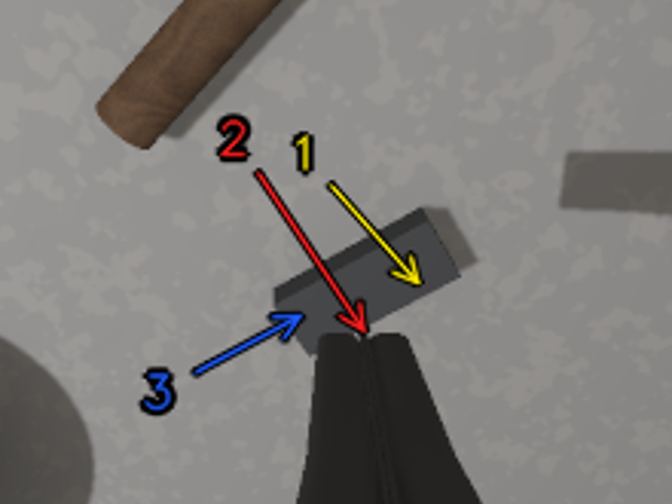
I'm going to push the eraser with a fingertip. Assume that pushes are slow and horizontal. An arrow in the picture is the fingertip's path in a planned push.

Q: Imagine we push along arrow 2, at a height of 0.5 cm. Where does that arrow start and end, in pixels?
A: From [258, 173] to [363, 329]

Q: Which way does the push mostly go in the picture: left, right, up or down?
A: down

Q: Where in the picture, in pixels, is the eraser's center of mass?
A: [364, 282]

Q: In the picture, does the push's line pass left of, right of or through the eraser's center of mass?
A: Left of it

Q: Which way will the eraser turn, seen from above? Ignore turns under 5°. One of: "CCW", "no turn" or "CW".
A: CCW
